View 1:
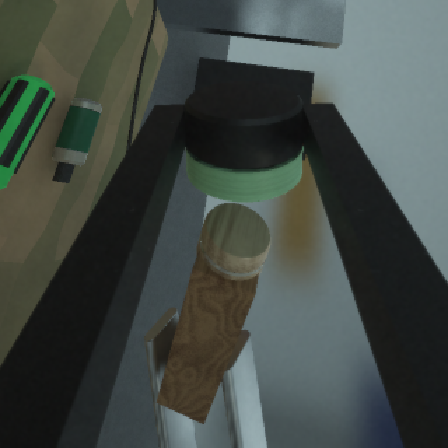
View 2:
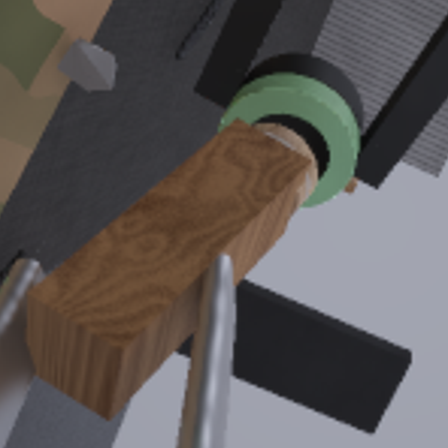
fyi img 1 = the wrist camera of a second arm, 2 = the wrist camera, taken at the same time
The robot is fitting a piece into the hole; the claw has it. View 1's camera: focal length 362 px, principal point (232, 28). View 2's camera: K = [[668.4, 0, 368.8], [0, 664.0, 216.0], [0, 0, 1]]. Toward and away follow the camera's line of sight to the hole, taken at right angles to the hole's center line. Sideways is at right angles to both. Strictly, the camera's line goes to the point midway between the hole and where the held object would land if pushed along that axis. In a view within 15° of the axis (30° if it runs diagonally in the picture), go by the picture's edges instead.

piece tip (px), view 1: (238, 228)
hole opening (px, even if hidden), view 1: (244, 167)
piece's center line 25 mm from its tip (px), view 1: (219, 286)
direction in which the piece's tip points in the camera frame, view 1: [0.25, -0.93, -0.26]
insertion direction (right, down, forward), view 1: [-0.01, -0.99, -0.15]
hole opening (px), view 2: (285, 152)
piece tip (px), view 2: (278, 162)
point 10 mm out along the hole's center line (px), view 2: (278, 173)
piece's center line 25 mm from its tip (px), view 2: (221, 216)
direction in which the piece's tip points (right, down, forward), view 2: [0.38, -0.52, 0.76]
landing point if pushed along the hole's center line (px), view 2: (291, 129)
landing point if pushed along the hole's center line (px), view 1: (237, 179)
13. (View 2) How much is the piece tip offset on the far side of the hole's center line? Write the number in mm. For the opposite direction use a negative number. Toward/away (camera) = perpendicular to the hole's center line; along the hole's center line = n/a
-7.5
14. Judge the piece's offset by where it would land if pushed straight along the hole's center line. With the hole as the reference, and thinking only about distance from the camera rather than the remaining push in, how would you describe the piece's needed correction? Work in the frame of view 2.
Further from the camera
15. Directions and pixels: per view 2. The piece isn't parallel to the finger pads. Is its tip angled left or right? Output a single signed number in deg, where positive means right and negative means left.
28
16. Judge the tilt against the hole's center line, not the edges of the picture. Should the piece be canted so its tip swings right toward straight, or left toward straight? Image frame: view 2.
Left
